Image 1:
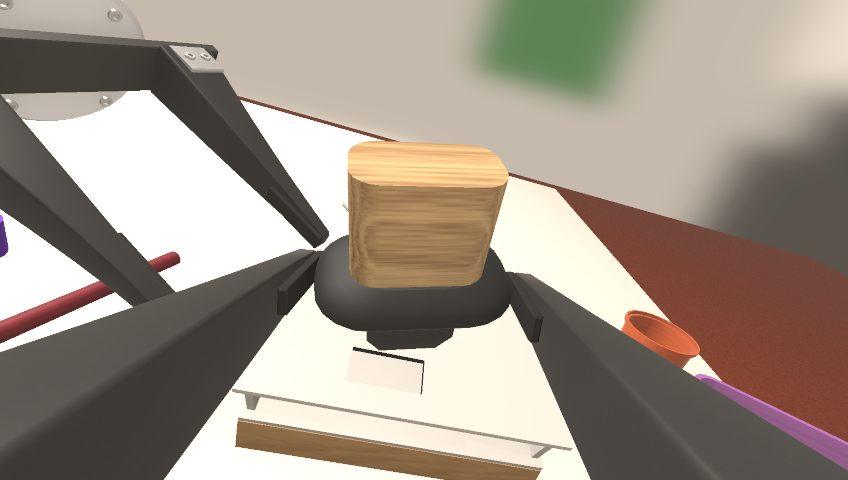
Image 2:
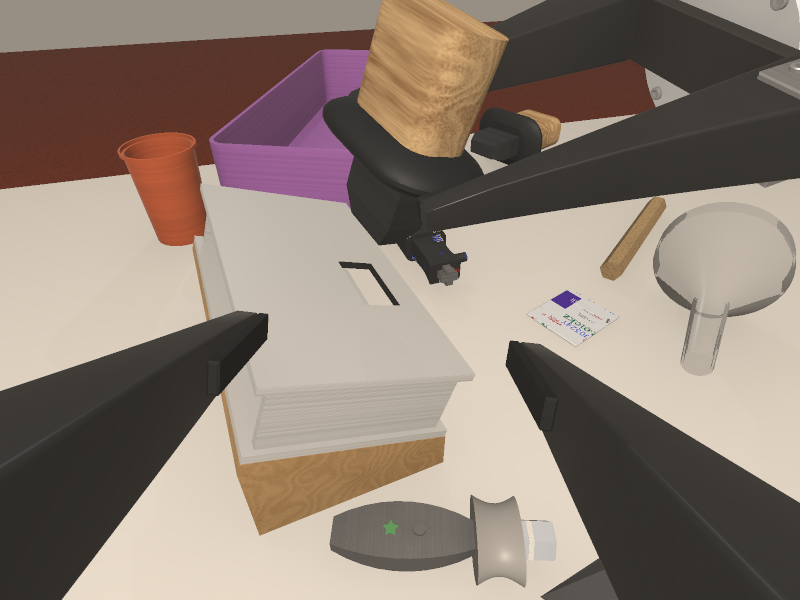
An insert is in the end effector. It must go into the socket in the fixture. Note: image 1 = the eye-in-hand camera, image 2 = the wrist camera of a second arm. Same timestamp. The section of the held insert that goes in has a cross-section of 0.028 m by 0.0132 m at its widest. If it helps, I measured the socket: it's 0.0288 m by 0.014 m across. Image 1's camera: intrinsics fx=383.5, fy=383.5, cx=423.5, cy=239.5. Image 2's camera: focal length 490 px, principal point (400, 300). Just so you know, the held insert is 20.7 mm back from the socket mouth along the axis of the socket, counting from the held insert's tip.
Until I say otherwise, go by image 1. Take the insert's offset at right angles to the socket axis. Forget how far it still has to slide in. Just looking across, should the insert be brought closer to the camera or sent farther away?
closer
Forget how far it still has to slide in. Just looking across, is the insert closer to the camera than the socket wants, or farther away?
farther away
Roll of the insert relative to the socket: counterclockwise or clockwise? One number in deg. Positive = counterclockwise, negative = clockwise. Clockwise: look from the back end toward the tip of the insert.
11
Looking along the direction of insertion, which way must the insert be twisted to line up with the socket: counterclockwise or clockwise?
clockwise
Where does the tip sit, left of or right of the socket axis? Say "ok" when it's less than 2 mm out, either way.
right
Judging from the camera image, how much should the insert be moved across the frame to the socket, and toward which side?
2.4 mm toward the left
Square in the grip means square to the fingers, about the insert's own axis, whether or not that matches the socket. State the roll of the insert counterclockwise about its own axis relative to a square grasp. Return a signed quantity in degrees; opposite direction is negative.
11
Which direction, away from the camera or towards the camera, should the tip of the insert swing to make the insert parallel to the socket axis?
away
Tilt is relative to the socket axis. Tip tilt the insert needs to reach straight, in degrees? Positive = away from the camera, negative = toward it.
+2°
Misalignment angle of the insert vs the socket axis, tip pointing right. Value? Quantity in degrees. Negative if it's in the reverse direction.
9
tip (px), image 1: (406, 338)
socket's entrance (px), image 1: (386, 370)
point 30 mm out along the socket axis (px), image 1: (402, 327)
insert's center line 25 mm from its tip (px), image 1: (412, 289)
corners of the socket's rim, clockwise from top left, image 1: (353, 346), (424, 360), (422, 394), (345, 380)
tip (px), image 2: (375, 227)
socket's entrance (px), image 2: (368, 282)
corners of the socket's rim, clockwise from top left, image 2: (337, 261), (370, 263), (400, 305), (364, 304)
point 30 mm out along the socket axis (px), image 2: (392, 207)
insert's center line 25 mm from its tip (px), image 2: (396, 162)
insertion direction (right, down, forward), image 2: [-0.30, 0.82, 0.48]
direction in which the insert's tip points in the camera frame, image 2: [-0.30, 0.73, 0.61]
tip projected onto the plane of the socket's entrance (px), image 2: (359, 278)
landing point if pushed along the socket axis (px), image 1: (395, 366)
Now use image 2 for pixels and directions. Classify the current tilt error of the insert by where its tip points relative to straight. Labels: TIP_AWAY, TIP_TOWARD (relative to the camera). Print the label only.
TIP_AWAY
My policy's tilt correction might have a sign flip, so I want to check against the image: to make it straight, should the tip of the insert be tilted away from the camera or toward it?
The tip should be tilted toward the camera.
